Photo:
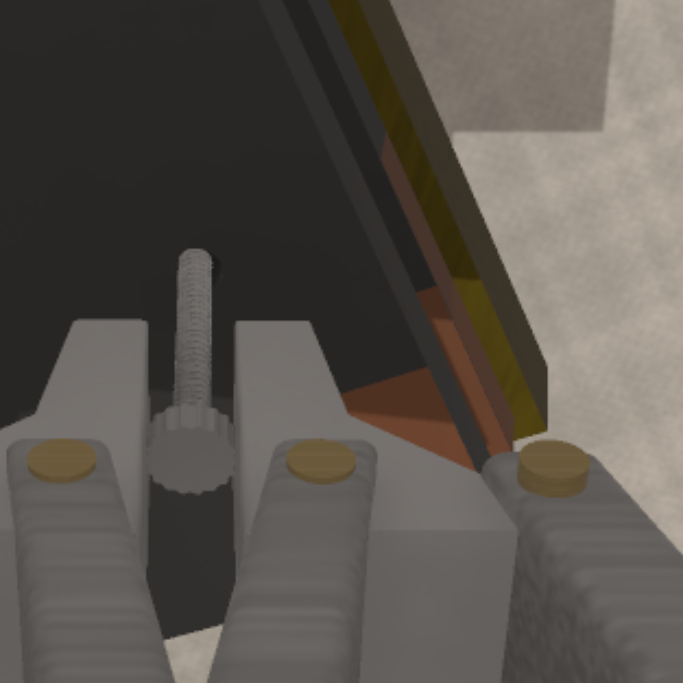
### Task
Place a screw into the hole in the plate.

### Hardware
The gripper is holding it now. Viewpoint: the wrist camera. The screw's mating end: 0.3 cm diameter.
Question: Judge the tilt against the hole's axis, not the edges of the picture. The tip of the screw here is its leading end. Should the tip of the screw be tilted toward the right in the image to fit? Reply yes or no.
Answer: yes
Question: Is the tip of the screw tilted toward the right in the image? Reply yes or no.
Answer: no
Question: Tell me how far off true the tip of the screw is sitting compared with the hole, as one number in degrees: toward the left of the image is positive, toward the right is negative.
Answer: 11.7°
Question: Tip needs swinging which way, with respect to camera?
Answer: Away from the camera.
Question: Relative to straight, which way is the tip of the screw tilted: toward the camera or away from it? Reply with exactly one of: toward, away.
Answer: toward
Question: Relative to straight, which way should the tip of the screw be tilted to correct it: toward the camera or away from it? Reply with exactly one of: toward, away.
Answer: away
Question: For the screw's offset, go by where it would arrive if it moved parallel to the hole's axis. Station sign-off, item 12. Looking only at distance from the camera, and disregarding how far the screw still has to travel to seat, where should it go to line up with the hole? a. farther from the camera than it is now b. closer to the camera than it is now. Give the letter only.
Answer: a
